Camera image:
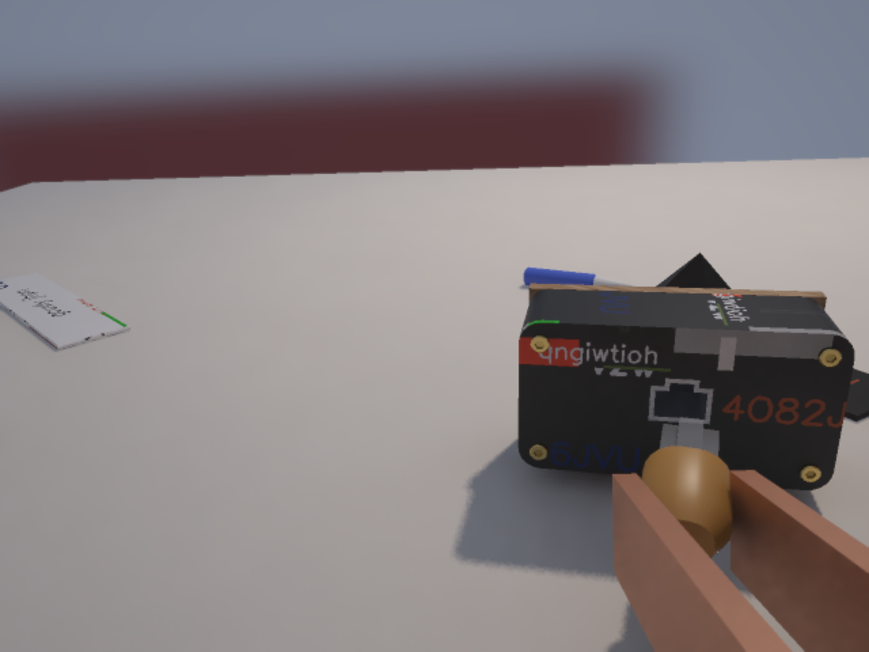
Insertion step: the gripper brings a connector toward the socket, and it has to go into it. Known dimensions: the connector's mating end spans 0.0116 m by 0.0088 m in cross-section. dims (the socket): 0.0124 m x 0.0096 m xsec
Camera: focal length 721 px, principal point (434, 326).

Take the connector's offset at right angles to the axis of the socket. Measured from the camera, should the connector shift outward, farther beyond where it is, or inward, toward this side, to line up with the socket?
Outward
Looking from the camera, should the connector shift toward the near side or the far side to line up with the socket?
Far side
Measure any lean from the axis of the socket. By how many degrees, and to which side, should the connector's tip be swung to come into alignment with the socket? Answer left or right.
8 degrees, left
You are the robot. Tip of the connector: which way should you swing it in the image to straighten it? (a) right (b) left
b
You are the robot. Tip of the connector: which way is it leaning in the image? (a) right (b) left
a
